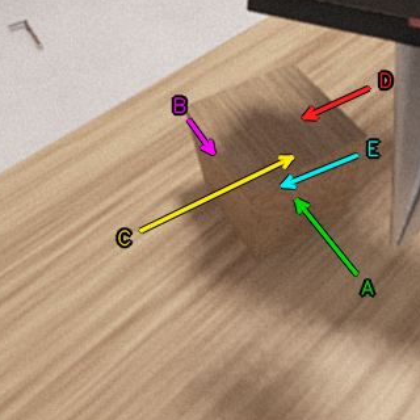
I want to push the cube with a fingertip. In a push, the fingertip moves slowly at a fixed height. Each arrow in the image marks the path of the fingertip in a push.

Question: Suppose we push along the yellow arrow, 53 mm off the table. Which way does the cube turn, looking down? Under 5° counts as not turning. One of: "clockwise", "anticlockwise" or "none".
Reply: anticlockwise
